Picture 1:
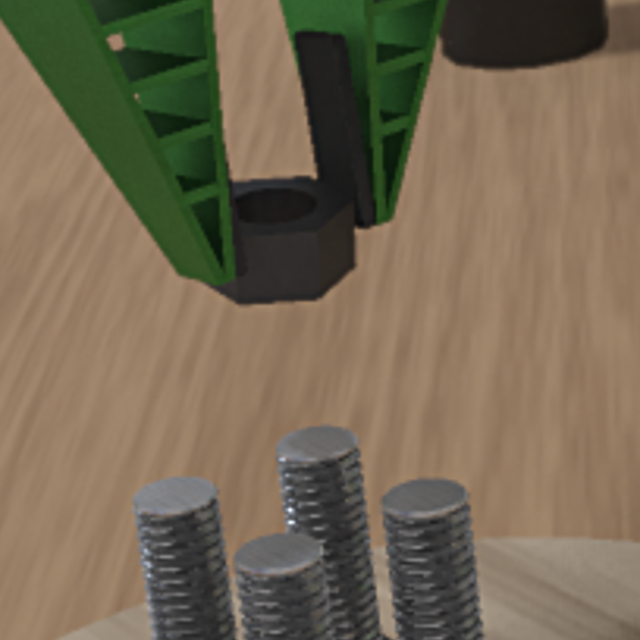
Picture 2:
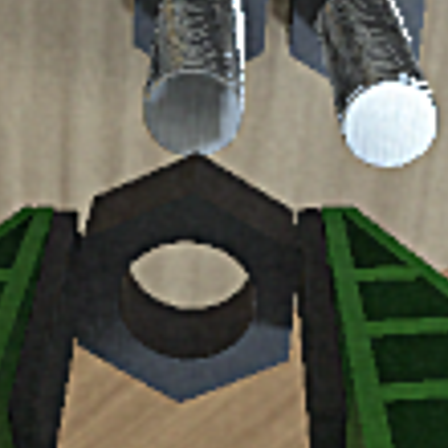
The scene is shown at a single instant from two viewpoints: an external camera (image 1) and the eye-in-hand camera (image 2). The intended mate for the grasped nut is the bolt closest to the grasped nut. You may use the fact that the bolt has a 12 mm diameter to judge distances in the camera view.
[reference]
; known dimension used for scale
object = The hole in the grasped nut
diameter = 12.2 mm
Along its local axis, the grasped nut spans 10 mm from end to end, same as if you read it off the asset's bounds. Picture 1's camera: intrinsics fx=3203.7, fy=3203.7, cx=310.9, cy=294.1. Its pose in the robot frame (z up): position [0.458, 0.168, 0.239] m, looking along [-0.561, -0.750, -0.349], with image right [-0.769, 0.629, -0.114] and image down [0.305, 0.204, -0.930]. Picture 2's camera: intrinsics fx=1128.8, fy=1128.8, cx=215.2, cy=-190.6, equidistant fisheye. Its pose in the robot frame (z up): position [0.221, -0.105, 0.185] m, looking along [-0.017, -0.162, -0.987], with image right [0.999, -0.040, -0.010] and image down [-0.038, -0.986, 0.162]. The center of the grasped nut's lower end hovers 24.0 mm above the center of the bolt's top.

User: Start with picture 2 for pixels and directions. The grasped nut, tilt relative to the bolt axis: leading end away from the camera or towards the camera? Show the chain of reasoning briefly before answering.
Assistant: Leading end at [190, 254]
10 mm back along its center line: [186, 302]
If it were straight, that would be at [187, 311]
The difference has a component of 8.9 px towards the camera
At about 8.95 px/mm, that's 8.9 / 8.95 = 1.0 mm
Its rear end leans asin(1.0 / 10) = 6° that way, so its leading end points away from the camera
Final answer: Away
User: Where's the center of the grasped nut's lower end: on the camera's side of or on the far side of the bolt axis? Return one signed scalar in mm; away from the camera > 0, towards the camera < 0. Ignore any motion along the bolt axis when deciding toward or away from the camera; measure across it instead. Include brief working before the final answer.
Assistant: Picture 2: leading end at [190, 254], bolt at [192, 115]
Picture 1: leading end at [276, 274], bolt at [316, 441]
Let g be the gap along the axis, d the offset away from picture 2's camera, and s the offset to the right in picture 2
s ≈ 0.7 mm
In picture 2 it looks 13.8 mm out along the axis: 0.42 g + 0.91 d - 0.01 s = 13.8
In picture 1 it looks 23.3 mm out along the axis: 0.92 g + 0.34 d - 0.2 s = 23.3
Solving: g = 24.0 mm, d = 4.1 mm
Final answer: 4.1
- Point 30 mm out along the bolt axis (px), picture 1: [291, 238]
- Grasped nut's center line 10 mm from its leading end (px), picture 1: [271, 207]
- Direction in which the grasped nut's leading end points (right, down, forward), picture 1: [0.05, 0.90, 0.42]
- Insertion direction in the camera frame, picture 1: [0.11, 0.93, 0.35]
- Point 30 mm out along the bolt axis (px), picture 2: [183, 250]
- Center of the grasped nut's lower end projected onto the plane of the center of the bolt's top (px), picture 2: [196, 146]
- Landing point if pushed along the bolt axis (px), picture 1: [296, 435]
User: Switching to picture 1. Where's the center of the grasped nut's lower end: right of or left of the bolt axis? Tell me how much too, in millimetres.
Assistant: 2.7 mm left
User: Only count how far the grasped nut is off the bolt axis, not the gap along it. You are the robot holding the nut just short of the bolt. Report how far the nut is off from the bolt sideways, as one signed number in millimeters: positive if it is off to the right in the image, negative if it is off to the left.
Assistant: -2.7 mm
